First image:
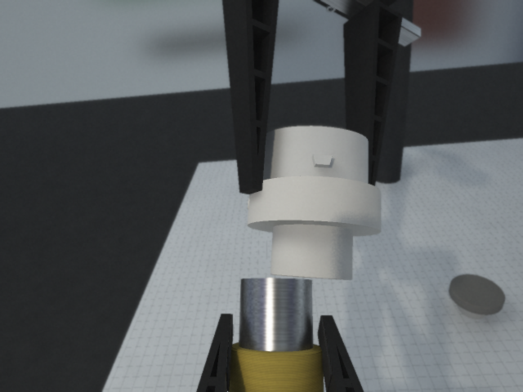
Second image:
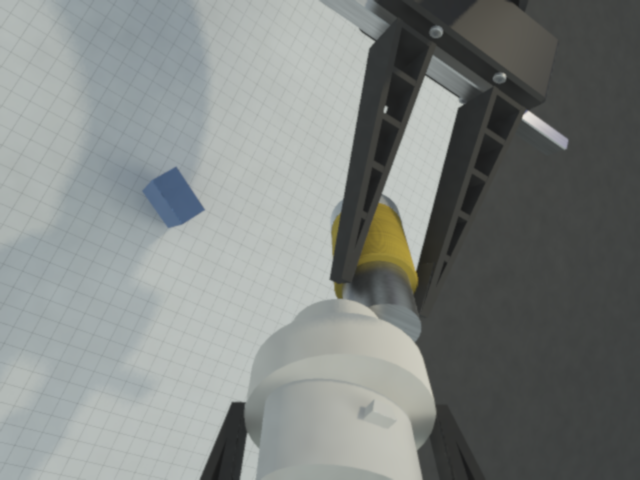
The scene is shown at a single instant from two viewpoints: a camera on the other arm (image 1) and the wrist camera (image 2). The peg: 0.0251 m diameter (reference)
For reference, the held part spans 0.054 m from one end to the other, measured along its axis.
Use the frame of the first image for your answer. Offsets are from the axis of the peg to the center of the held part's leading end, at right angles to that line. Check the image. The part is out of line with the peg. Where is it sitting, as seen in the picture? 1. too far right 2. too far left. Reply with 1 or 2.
1
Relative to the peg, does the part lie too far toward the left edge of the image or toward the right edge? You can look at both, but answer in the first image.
It lies too far toward the right edge.
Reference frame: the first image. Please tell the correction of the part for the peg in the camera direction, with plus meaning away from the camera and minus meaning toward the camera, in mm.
-9.5 mm
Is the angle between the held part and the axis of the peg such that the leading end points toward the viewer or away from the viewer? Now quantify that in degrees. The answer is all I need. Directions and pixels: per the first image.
away, 3 deg
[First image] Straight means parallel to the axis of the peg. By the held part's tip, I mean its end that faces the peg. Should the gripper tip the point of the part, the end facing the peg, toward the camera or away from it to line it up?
Toward the camera
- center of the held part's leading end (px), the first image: (310, 277)
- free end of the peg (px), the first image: (276, 279)
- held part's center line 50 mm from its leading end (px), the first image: (315, 150)
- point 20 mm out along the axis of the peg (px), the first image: (276, 223)
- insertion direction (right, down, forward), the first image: [-0.01, 0.96, -0.26]
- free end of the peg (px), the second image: (383, 331)
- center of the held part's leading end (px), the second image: (335, 334)
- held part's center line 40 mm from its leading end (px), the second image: (341, 447)
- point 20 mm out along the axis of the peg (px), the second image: (391, 382)
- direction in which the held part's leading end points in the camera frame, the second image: [0.00, -0.52, 0.85]
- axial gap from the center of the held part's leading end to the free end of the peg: 1.4 mm
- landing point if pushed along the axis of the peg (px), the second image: (335, 331)
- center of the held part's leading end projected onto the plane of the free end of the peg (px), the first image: (310, 281)
